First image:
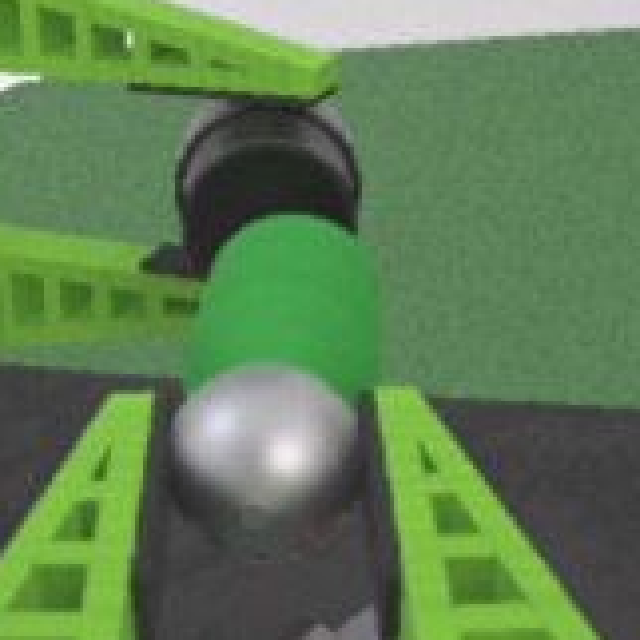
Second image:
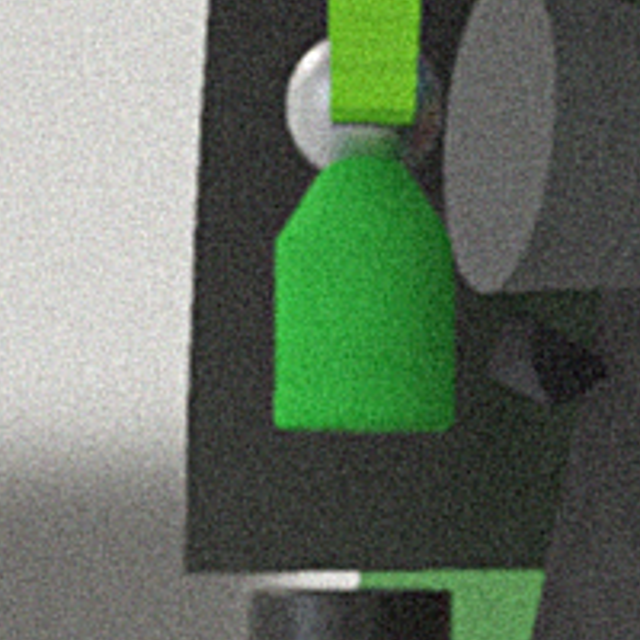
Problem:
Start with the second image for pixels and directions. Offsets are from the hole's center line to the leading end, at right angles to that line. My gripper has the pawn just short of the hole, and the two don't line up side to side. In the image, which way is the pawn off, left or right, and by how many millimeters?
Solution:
Right, 1.8 mm

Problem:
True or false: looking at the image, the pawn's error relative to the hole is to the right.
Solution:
True

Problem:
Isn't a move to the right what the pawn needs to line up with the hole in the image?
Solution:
No

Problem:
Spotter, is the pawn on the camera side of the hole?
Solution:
No

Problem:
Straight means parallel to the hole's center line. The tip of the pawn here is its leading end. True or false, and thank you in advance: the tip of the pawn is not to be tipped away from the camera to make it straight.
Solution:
True

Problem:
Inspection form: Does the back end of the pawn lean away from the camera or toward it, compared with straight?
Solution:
The back end leans 6° toward the camera.

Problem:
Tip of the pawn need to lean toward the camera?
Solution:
Yes
